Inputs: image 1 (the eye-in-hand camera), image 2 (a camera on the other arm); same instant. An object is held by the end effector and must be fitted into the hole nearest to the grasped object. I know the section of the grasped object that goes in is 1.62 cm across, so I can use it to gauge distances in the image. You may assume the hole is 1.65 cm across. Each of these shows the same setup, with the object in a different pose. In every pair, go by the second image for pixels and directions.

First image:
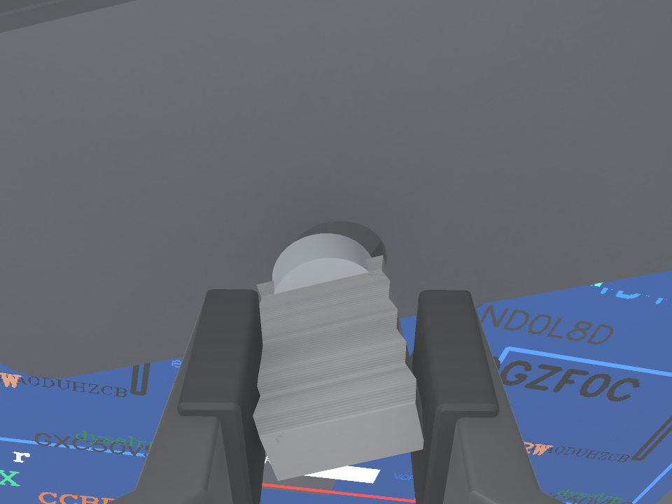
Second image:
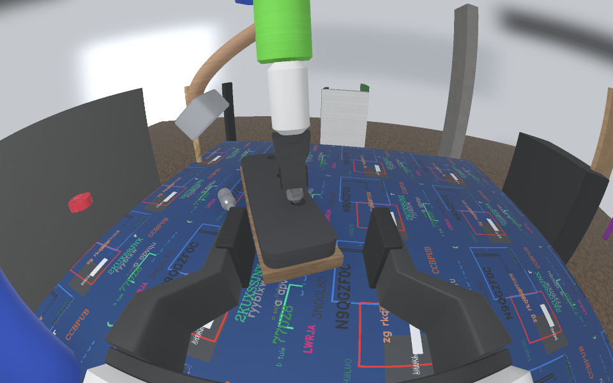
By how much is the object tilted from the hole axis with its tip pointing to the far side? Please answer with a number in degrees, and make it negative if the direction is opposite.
-2
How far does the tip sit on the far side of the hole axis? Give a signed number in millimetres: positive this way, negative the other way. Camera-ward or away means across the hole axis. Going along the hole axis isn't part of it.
-3.0
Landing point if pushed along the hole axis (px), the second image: (296, 203)

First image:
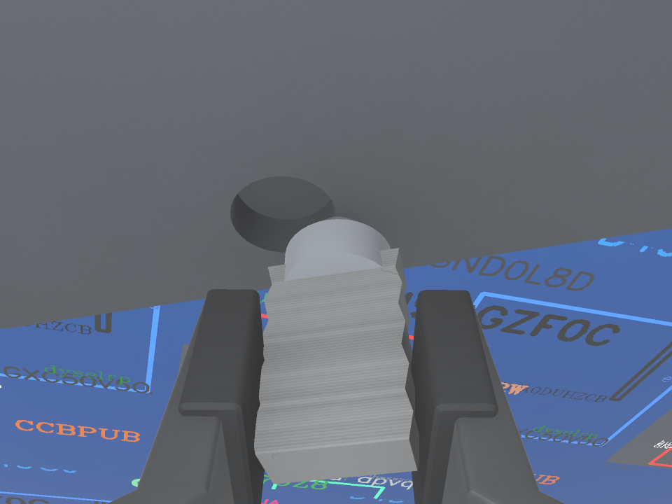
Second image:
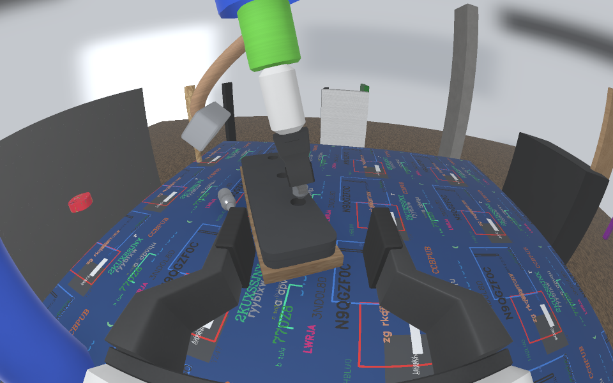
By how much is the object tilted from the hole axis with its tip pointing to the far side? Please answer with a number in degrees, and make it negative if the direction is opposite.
1
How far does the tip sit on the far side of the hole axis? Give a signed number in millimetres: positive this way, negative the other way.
8.8
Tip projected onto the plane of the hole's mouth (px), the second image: (300, 197)

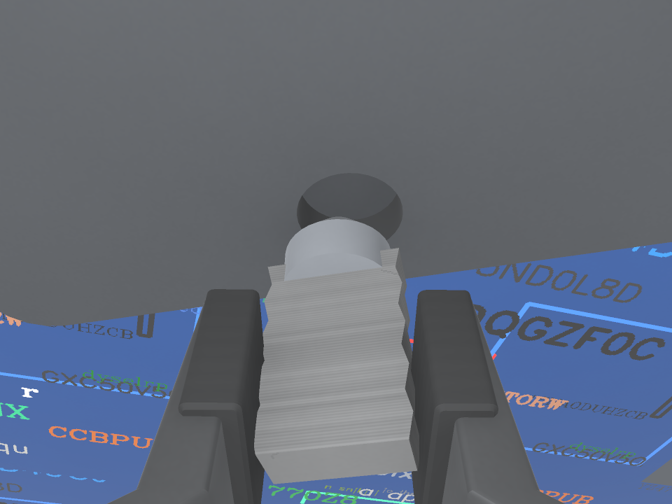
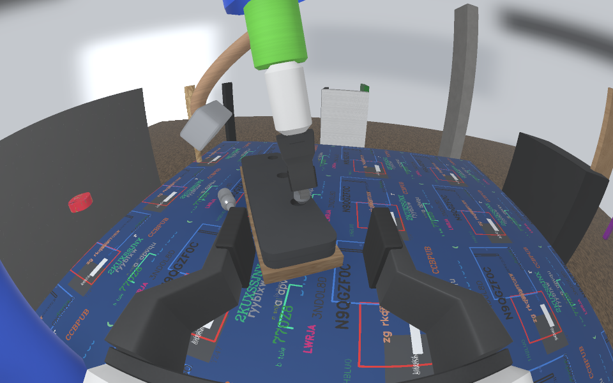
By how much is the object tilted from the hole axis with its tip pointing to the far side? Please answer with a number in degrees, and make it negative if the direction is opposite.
0
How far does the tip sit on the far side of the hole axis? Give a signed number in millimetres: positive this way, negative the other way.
-1.4
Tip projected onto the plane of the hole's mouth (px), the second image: (301, 202)

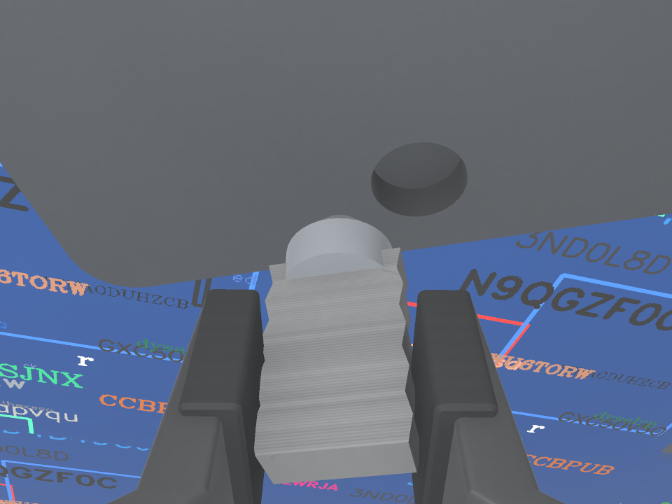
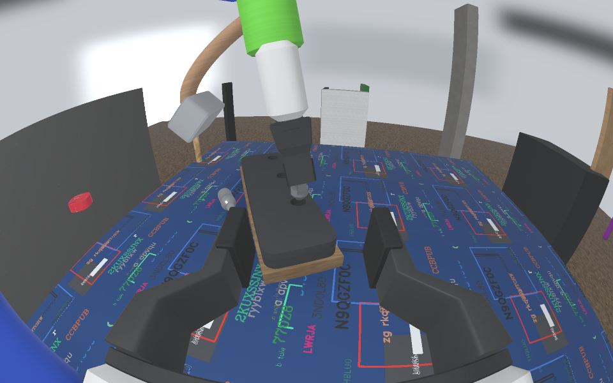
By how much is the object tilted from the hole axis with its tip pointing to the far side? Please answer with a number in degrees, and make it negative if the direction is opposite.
0
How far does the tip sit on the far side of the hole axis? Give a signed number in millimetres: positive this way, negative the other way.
-13.4
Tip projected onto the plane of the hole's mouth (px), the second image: (299, 208)

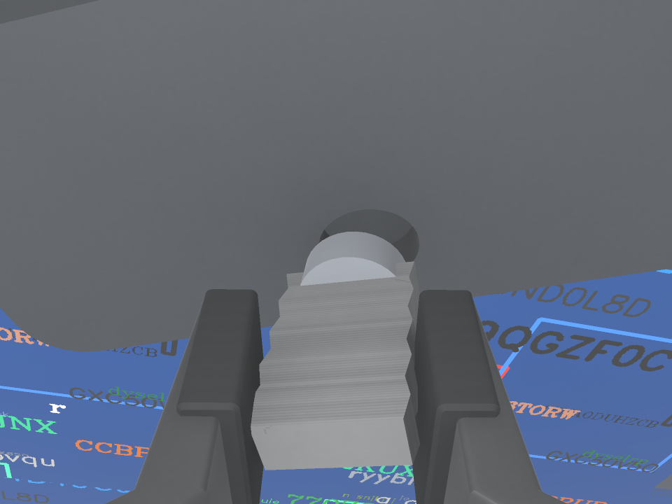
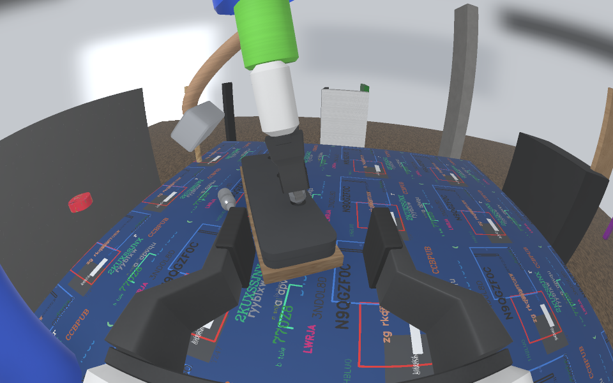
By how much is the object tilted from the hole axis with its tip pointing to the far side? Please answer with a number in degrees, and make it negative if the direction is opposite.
7
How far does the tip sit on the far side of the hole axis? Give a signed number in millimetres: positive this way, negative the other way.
-1.5
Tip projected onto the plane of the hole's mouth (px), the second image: (299, 202)

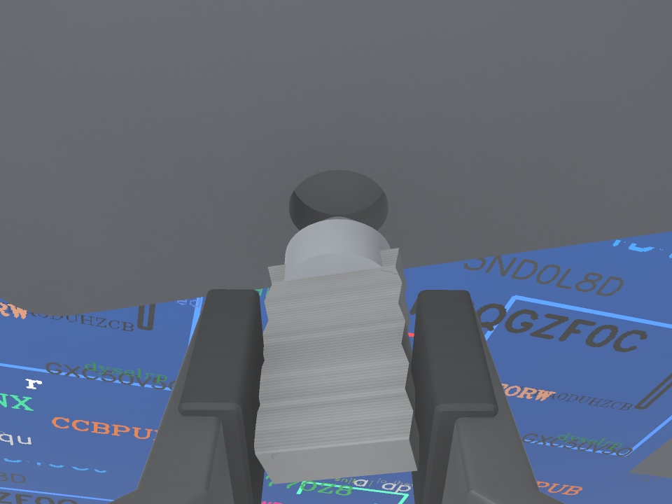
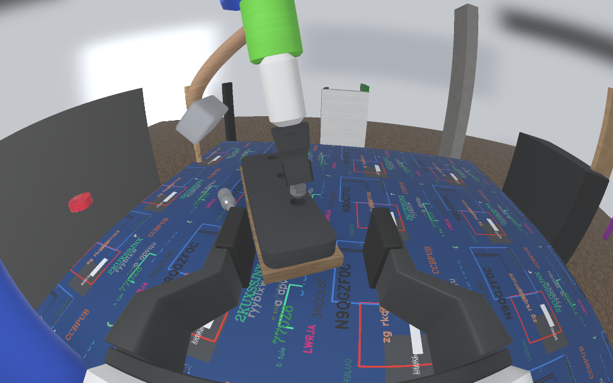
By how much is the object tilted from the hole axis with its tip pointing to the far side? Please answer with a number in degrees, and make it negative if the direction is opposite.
0
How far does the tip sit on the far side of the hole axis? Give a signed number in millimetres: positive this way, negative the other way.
0.0
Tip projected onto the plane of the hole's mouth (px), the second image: (298, 201)
